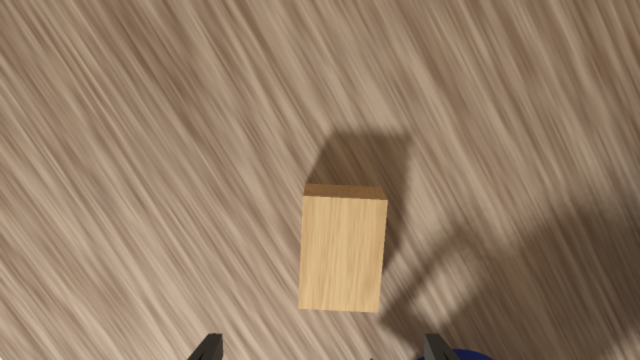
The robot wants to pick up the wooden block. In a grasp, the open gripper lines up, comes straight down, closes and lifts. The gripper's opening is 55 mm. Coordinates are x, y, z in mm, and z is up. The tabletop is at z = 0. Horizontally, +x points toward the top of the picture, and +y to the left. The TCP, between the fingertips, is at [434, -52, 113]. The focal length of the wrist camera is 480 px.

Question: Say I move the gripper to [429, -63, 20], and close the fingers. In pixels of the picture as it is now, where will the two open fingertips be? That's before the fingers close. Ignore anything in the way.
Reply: [287, 243] and [406, 243]

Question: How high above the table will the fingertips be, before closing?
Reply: 20 mm

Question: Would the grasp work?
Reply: Yes.
